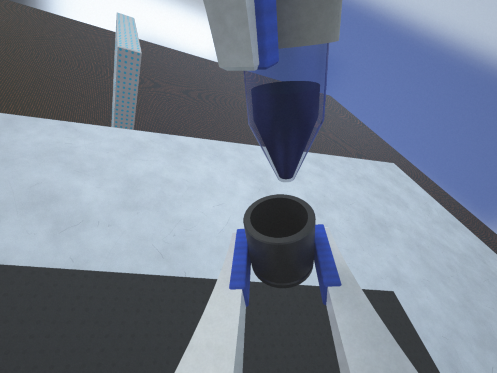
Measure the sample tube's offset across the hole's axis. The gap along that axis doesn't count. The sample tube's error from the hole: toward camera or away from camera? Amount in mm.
Toward camera, 3 mm.

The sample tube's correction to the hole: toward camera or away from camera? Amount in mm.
Away from camera, 3 mm.

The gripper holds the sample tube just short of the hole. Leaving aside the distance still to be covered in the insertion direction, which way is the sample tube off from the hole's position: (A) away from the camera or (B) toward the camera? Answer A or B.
B

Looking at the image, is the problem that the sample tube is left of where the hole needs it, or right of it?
It's right of it.

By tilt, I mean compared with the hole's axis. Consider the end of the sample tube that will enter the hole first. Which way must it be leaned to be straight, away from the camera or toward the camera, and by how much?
Away from the camera, 5°

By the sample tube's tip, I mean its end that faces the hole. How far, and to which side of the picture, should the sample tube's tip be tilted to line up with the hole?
2° to the right

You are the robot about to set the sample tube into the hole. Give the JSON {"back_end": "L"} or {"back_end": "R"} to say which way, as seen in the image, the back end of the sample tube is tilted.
{"back_end": "R"}
